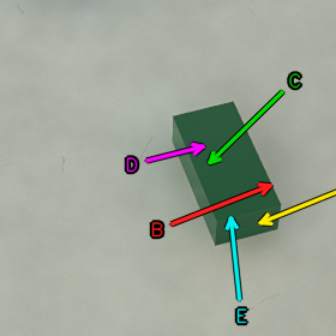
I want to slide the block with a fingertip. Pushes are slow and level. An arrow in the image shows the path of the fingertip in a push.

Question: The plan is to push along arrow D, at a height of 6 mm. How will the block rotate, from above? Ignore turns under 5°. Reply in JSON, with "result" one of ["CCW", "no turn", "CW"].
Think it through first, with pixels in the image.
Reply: The push goes from (147, 160) to (202, 146).
In the image, it goes mostly right.
The center of mass is at (224, 171). Projected to the push's height, it's at (224, 176).
The push's line passes above the center of mass.
Pushing right, above the center of mass, turns it clockwise.
Answer: {"result": "CW"}
